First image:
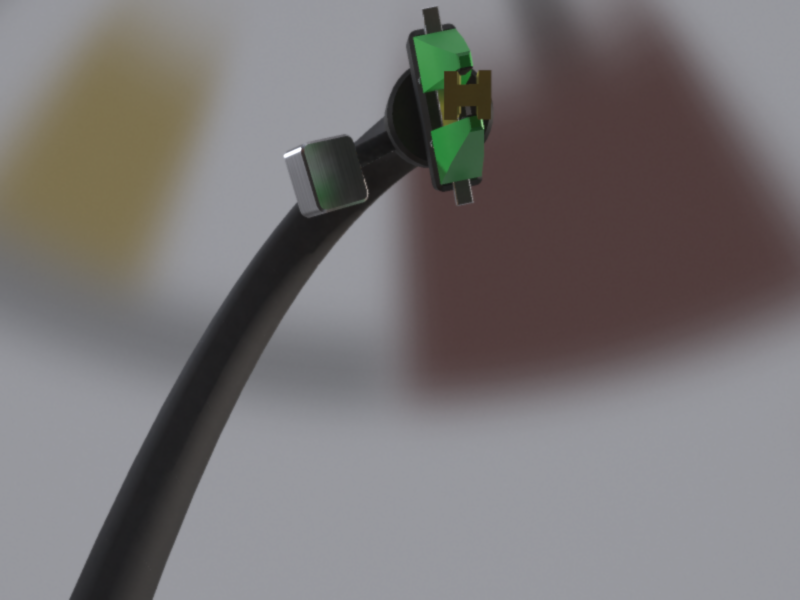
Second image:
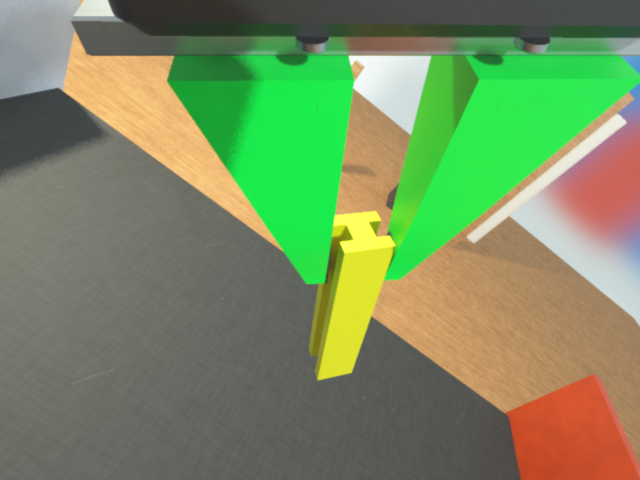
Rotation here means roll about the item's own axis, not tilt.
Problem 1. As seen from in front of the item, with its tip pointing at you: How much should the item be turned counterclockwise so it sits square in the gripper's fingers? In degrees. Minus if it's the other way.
11
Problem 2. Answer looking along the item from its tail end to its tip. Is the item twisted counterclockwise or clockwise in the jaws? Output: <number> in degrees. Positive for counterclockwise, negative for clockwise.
11
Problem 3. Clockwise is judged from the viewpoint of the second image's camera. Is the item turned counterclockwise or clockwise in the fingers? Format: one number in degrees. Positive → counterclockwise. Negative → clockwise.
11
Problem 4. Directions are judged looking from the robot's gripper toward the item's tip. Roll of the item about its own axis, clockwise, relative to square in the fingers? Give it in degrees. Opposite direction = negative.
-11
